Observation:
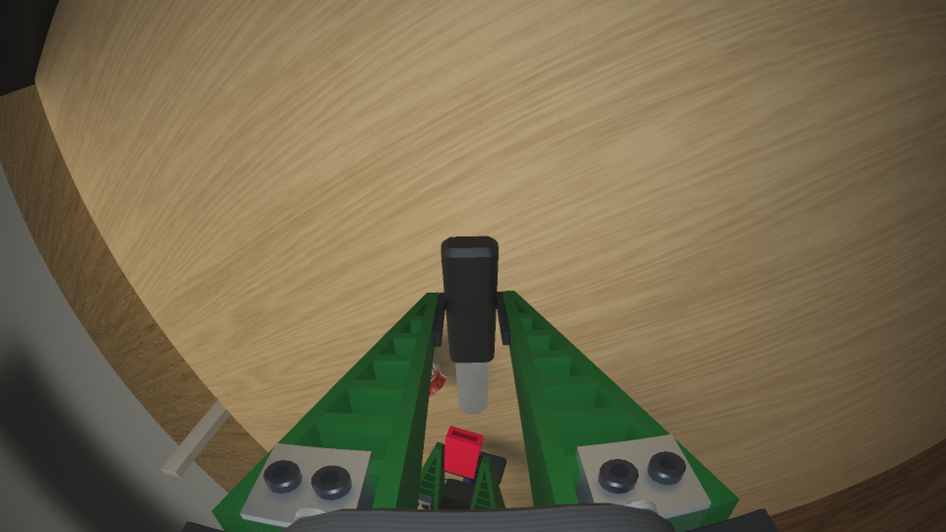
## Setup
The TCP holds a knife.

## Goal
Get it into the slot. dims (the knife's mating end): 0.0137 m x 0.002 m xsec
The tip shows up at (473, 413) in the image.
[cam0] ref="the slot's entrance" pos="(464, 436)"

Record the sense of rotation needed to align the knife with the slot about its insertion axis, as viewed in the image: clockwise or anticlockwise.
clockwise

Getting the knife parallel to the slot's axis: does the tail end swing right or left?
Right

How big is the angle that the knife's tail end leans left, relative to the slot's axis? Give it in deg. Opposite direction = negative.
4

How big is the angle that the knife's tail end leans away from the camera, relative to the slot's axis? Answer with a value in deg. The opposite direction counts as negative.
-4

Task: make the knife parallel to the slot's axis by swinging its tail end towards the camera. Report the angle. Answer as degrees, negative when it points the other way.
-4

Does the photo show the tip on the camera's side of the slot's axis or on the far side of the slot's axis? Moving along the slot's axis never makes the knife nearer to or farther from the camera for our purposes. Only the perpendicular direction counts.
Camera's side

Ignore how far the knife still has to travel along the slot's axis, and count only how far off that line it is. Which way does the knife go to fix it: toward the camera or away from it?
Away from the camera, 3.0 mm.

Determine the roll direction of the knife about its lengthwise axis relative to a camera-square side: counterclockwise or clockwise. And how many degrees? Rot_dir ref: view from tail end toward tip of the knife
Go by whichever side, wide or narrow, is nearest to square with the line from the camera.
0°
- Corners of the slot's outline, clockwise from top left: (453, 430), (478, 437), (476, 442), (451, 434)
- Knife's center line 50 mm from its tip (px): (472, 355)
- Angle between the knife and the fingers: 68°
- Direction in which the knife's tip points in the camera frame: [0.01, 0.75, 0.66]
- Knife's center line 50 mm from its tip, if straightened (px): (482, 349)
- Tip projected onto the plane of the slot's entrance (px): (469, 441)
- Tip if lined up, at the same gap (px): (468, 407)
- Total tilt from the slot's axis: 6°
